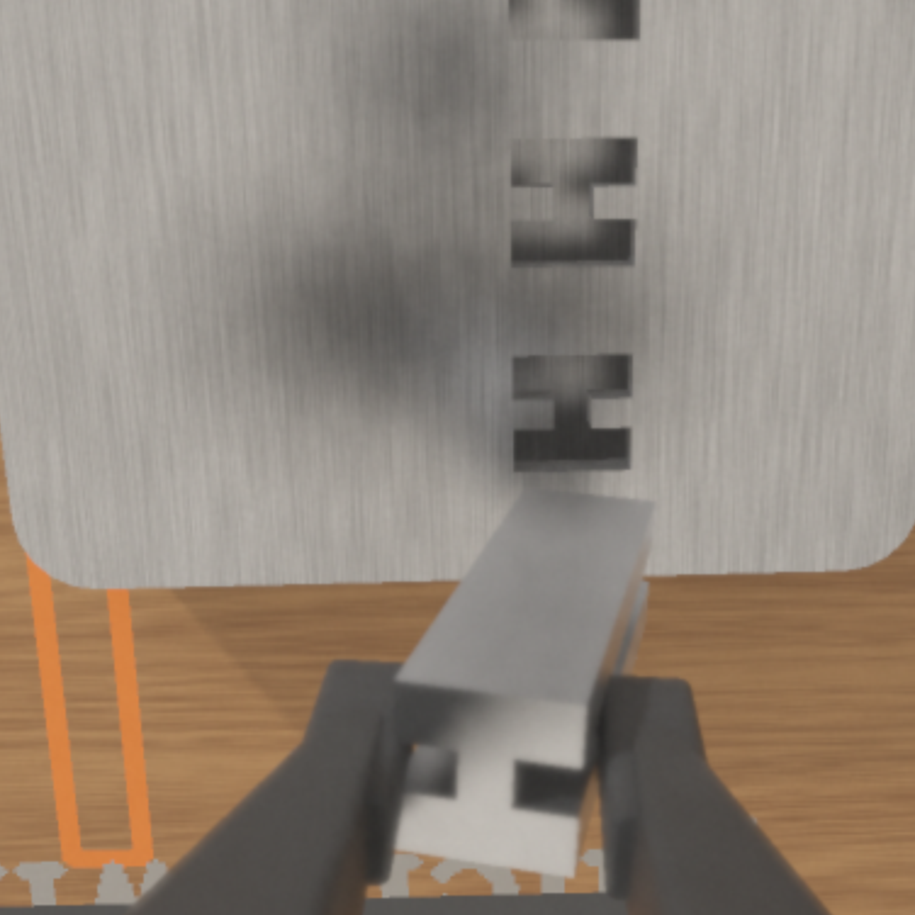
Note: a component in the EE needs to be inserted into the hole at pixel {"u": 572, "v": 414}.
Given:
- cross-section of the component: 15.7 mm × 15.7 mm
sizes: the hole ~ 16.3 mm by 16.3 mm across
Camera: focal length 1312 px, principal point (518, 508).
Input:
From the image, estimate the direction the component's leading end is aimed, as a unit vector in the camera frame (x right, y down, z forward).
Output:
[0.20, -0.30, 0.93]
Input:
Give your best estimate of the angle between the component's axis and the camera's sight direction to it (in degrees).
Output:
21°
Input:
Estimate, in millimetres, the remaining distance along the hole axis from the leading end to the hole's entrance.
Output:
Hard to tell from nearly end-on: about 22 to 41 mm. A side view would settle it.
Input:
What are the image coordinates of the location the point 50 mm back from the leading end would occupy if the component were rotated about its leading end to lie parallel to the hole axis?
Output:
(642, 760)
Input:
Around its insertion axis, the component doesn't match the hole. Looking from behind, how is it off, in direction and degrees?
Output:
Clockwise by 3°
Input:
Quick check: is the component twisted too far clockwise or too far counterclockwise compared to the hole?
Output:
clockwise
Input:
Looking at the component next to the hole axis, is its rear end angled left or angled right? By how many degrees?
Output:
left, 13°
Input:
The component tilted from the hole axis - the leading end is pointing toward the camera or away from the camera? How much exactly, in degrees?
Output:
away, 5°
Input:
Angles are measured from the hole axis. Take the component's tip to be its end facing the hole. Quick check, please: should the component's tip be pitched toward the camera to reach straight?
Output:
Yes
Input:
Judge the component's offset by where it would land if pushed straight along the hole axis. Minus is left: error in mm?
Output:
-3.8 mm
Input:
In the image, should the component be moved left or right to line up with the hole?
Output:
Right
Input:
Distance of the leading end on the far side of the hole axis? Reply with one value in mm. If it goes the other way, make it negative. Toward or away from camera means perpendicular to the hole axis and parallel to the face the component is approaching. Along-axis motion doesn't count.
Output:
+10.8
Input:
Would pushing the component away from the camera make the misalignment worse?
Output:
Yes
